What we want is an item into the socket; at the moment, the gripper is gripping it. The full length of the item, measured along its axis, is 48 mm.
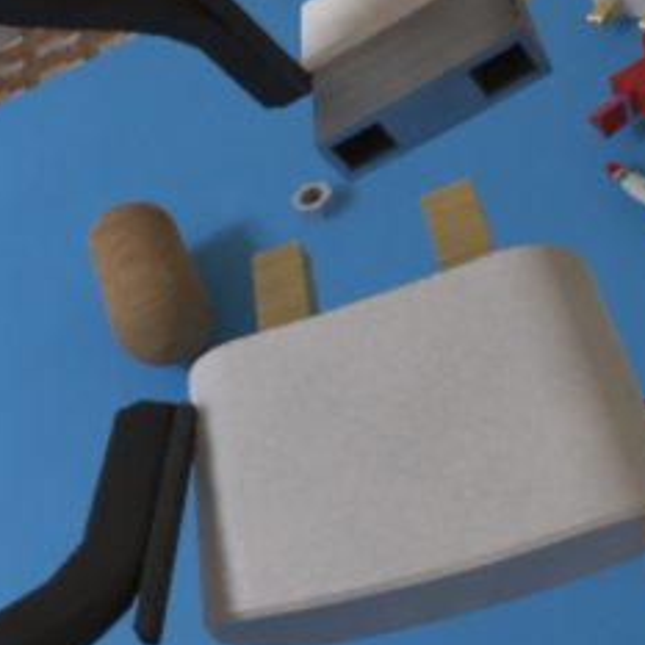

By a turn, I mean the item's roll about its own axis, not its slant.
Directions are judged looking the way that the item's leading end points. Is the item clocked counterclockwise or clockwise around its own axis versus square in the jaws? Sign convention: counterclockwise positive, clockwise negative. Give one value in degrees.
+21

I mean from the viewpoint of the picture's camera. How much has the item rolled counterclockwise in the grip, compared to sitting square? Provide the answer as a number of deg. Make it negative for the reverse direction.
+21
